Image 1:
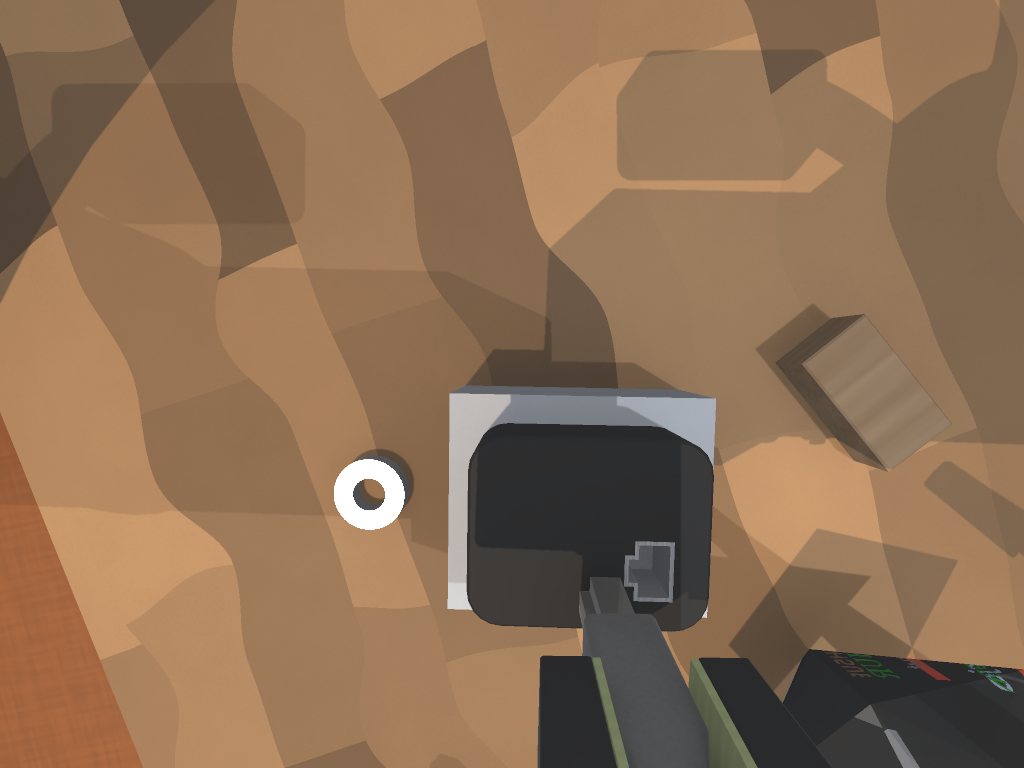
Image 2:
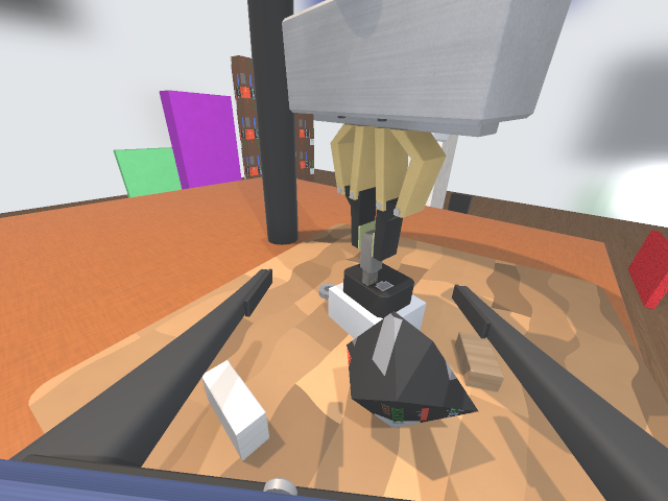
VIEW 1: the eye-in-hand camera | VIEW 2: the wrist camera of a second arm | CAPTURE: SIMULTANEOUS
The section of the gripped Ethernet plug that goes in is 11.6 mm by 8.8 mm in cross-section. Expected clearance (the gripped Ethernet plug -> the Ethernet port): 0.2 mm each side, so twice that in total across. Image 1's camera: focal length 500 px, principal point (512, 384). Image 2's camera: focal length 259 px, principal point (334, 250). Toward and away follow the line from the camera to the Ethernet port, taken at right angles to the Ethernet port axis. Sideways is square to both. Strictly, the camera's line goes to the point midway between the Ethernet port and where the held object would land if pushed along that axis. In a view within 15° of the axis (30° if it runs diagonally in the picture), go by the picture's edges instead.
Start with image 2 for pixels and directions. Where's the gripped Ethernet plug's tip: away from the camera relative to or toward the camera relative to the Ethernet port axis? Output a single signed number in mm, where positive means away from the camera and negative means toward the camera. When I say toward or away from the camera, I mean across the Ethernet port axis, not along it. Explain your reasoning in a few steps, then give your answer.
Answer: Image 2: leading end at (369, 281), Ethernet port at (384, 286)
Image 1: leading end at (603, 600), Ethernet port at (654, 571)
Let g be the gap along the axis, d the offset away from image 2's camera, and s the offset to the right in image 2
s ≈ -12.8 mm
In image 2 it looks 1.5 mm out along the axis: 0.84 g + 0.55 d + 0.02 s = 1.5
In image 1 it looks 0.4 mm out along the axis: 0.45 g - 0.88 d - 0.14 s = 0.4
Solving: g = 0.8 mm, d = 2.0 mm
Final answer: +2.0

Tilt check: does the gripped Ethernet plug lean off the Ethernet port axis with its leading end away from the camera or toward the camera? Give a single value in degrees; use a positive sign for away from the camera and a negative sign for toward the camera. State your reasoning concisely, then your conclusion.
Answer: Leading end at (369, 281)
30 mm back along its center line: (371, 252)
If it were straight, that would be at (372, 250)
The difference has a component of 1.4 px toward the camera
At about 0.54 px/mm, that's 1.4 / 0.54 = 2.6 mm
Its back end leans asin(2.6 / 30) = 5° that way, so its leading end points away from the camera
Final answer: +5

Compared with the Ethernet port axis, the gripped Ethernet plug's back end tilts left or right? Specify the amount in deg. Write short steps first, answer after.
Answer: Leading end at (369, 281)
30 mm back along its center line: (371, 252)
If it were straight, that would be at (372, 250)
The difference has a component of 0.8 px left
At about 1.25 px/mm, that's 0.8 / 1.25 = 0.6 mm
Its back end leans asin(0.6 / 30) = 1° that way, so its leading end points right
Final answer: 1° left
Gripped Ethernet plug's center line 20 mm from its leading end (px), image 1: (623, 662)
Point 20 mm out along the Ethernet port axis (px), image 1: (681, 619)
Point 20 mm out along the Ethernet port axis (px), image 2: (387, 265)
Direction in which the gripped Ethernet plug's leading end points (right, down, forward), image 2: [0.01, 0.86, 0.51]
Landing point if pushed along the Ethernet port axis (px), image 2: (369, 282)
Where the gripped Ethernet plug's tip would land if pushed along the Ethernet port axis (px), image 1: (603, 599)

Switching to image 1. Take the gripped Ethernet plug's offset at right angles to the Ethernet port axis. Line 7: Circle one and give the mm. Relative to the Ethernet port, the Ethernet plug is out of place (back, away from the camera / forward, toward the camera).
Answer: Back, away from the camera, 1.5 mm

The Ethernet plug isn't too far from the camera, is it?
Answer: Yes, it is.

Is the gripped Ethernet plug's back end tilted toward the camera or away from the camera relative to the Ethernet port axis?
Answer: Away

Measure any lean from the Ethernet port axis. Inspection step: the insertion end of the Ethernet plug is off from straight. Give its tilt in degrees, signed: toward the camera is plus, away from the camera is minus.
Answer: 5°
